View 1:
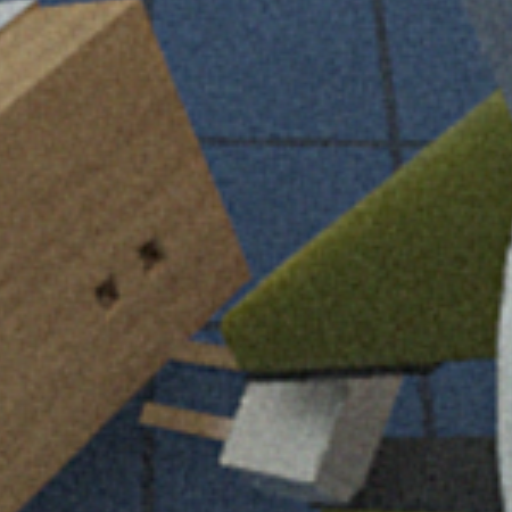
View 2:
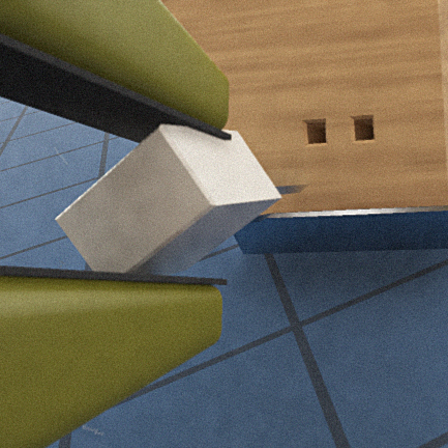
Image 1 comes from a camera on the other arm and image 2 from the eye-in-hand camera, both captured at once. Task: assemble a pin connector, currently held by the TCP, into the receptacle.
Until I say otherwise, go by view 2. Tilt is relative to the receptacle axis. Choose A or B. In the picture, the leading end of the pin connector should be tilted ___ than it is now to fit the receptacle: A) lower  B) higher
A
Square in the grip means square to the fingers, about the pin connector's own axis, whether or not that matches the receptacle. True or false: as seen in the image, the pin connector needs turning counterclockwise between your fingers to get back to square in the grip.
False
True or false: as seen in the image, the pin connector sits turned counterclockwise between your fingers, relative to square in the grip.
True
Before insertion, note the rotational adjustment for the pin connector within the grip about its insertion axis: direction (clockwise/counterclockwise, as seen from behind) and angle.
Clockwise, 32°
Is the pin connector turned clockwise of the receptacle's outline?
No.
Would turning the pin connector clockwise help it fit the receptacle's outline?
Yes.
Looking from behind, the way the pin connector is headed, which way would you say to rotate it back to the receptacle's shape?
Clockwise.
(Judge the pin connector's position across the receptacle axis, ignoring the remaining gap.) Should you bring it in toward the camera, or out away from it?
In toward the camera
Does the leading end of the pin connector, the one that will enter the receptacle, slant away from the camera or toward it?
away
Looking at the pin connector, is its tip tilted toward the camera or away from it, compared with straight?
away
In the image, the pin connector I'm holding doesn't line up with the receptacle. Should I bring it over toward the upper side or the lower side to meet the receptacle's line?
upper
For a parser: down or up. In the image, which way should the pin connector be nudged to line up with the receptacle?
up
